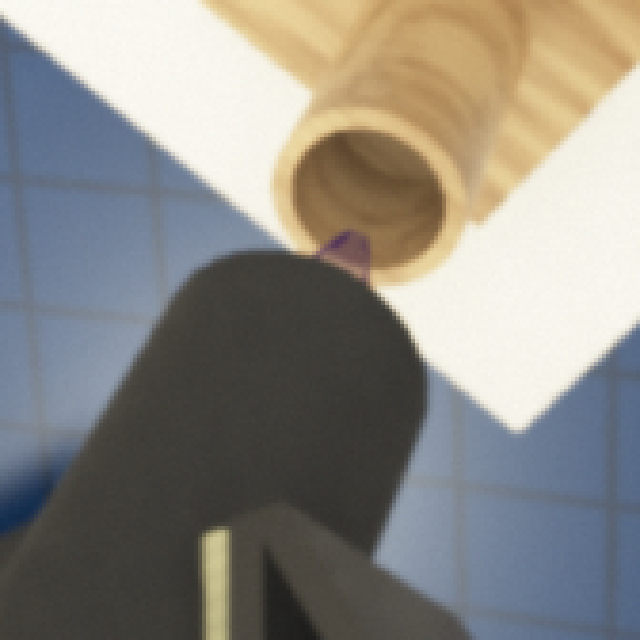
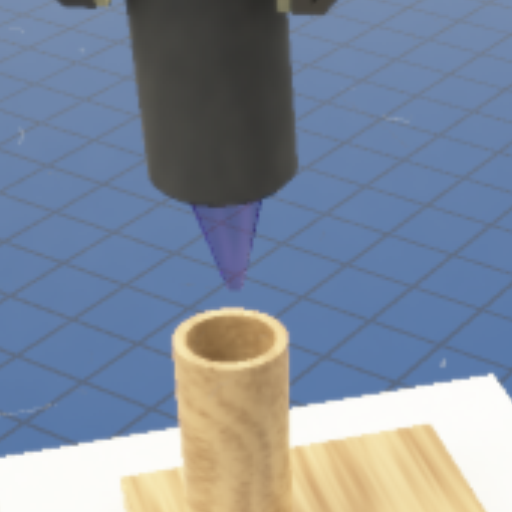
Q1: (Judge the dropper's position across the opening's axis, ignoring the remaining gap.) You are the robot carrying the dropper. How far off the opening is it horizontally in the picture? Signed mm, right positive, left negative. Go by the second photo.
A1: +1.0 mm
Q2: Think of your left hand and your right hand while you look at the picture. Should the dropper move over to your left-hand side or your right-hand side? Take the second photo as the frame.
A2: It should move over to the left-hand side.
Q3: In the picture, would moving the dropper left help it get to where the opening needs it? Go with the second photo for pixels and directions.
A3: Yes
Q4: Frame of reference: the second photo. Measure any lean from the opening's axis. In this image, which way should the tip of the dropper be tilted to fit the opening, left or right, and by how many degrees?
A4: Left, 3 degrees
